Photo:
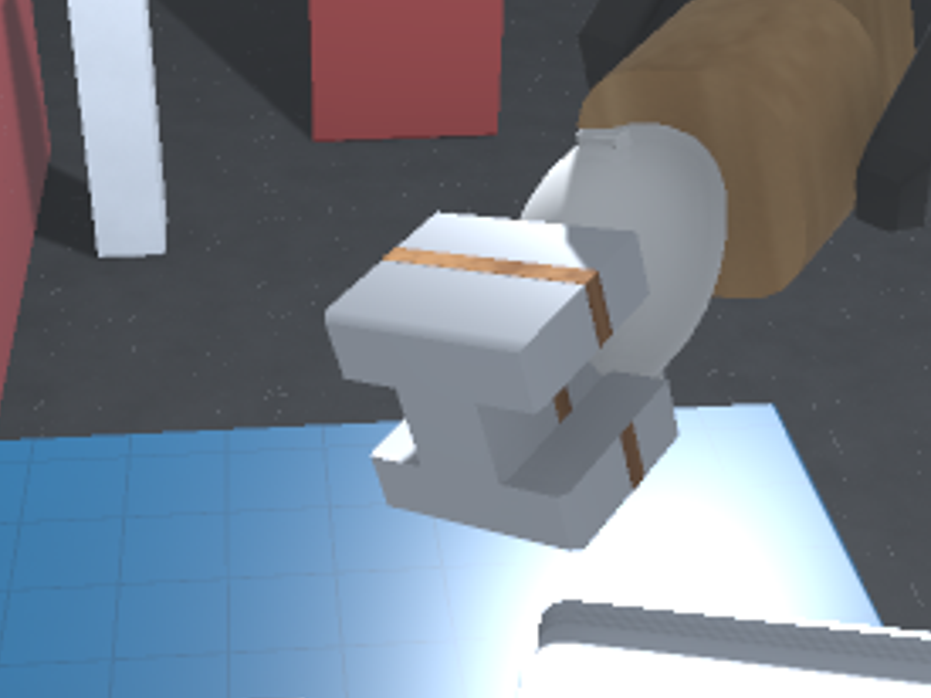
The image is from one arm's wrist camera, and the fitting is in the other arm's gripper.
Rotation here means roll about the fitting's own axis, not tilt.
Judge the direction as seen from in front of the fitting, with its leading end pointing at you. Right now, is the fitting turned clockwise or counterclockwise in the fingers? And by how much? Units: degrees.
20 degrees counterclockwise
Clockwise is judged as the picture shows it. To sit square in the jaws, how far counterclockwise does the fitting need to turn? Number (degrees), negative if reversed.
-20
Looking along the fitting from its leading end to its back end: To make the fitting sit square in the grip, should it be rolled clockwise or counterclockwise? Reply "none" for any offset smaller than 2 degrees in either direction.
Clockwise
